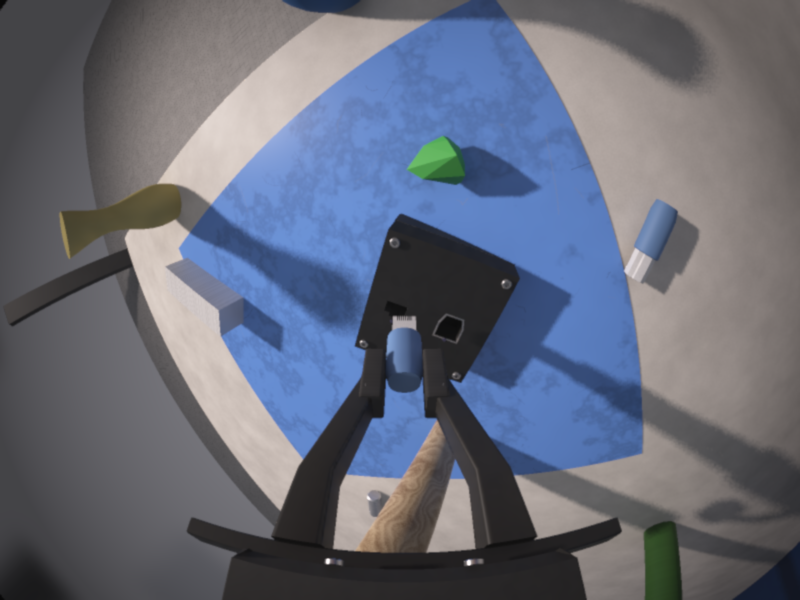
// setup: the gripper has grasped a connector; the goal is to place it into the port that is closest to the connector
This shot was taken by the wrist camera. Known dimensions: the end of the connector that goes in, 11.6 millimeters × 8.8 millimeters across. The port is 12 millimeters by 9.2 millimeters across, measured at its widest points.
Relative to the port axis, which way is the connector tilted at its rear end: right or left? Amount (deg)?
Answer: 10 degrees right
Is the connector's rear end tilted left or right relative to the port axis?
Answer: right
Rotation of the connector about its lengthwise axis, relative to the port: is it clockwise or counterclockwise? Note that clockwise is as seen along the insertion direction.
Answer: counterclockwise
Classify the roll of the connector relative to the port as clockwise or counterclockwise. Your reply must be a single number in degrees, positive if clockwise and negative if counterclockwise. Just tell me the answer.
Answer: -17
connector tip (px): [404, 321]
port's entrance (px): [395, 309]
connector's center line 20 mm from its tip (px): [404, 345]
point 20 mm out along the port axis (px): [388, 328]
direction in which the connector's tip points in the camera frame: [0.00, -0.53, 0.85]
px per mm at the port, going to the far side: 1.5
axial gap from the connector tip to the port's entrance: 11 mm
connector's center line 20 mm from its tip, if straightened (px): [397, 343]
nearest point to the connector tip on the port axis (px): [392, 319]
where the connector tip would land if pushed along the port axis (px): [407, 310]
